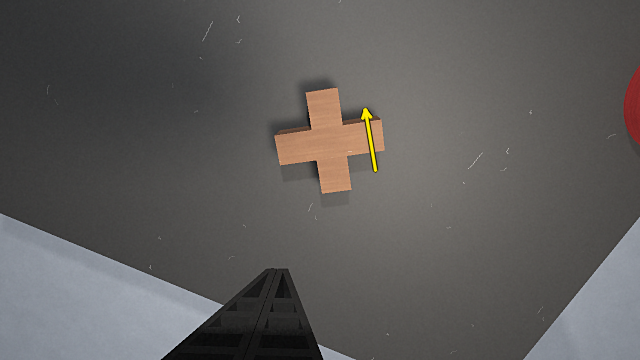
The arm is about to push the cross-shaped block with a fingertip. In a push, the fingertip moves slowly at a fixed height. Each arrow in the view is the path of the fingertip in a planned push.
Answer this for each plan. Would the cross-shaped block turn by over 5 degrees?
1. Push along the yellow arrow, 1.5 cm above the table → Yes
